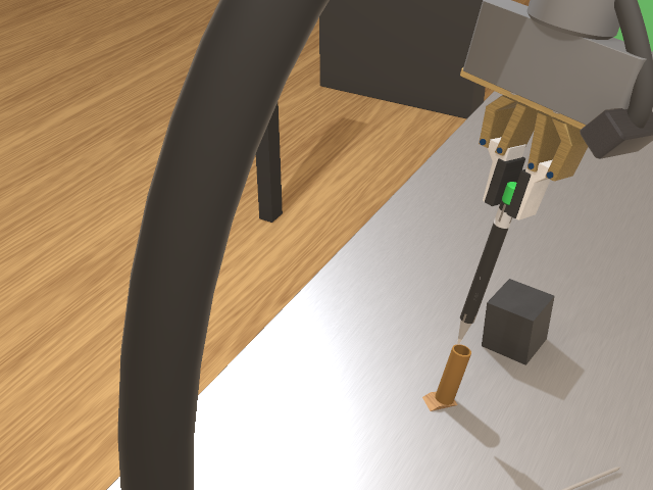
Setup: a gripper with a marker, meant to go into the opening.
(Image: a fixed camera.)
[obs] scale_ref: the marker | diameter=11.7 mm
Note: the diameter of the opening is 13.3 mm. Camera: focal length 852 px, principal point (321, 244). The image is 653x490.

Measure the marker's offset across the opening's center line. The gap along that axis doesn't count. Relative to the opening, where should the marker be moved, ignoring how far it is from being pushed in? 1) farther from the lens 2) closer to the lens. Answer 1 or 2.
1
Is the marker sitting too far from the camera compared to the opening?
No
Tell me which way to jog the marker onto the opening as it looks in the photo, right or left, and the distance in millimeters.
Right, 4.4 millimeters
